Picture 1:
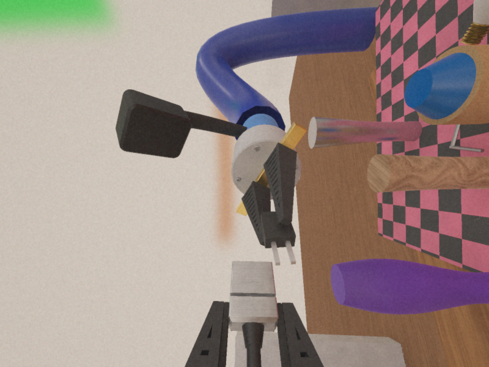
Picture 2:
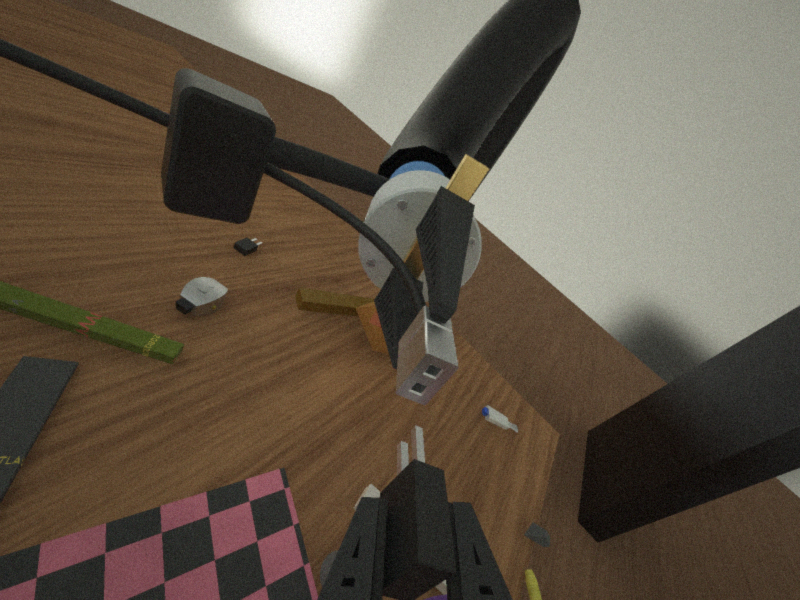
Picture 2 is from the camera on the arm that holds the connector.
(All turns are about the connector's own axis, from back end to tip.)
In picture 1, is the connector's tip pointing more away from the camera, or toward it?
toward

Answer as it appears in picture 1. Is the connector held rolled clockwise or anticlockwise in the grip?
anticlockwise

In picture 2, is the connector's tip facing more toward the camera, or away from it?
away

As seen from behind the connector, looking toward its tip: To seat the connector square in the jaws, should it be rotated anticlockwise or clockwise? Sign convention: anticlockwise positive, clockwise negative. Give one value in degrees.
29.4
